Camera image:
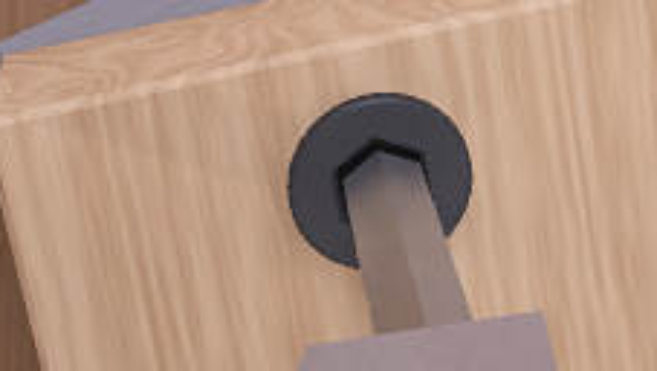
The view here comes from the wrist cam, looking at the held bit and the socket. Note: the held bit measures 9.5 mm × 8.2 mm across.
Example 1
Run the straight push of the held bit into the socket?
Yes. It's lined up and straight, so guide it straight in.
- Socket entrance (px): (382, 186)
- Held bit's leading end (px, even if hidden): (384, 189)
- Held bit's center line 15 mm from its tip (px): (403, 260)
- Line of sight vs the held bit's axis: 27°
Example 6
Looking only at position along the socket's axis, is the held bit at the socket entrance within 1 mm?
Yes
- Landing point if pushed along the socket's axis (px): (383, 188)
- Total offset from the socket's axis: 0.3 mm
